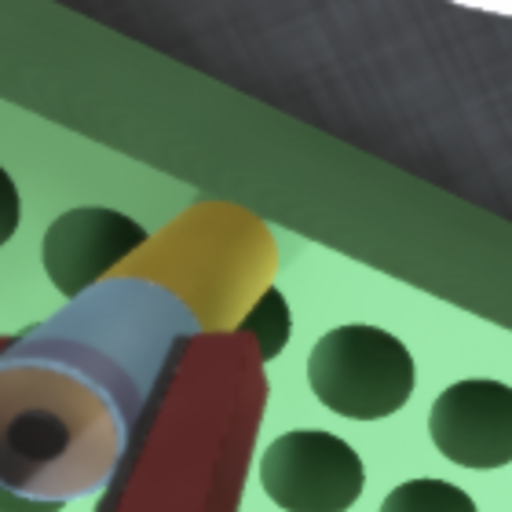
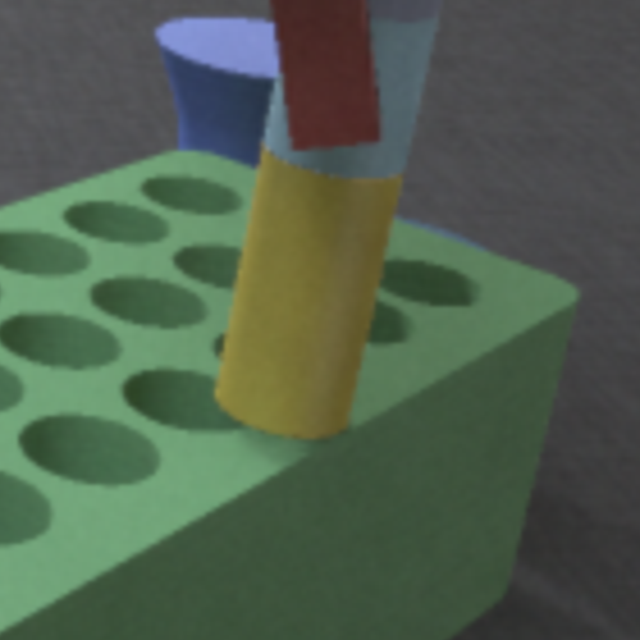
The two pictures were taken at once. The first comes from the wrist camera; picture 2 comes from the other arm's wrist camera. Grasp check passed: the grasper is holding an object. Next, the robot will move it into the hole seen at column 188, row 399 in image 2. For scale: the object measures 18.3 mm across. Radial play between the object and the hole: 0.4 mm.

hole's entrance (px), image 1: x=235, y=318
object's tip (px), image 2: x=281, y=407
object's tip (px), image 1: x=222, y=253
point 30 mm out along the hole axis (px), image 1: x=174, y=395
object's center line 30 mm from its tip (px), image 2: x=322, y=209
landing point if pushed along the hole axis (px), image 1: x=226, y=249
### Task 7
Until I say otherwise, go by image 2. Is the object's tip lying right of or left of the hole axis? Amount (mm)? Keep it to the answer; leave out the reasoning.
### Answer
right, 12.6 mm
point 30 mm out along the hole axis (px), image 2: x=221, y=203
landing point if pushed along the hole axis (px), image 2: x=278, y=419
